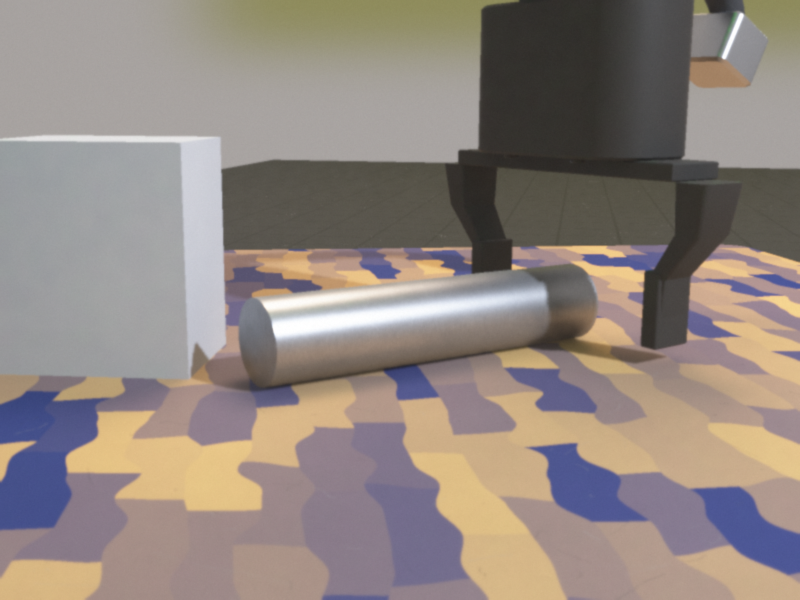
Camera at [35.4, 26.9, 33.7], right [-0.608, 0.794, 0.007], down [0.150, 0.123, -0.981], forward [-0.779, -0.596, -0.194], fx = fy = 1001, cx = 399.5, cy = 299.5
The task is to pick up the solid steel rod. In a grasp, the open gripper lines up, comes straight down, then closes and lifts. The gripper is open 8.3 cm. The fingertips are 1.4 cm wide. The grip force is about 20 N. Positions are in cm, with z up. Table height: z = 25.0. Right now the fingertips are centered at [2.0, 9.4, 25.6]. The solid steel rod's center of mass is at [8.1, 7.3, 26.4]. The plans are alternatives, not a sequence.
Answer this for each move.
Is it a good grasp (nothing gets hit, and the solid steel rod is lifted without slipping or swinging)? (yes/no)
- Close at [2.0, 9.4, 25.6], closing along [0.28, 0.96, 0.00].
no
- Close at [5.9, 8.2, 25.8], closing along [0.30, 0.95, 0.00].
yes
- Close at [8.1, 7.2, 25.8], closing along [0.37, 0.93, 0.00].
yes
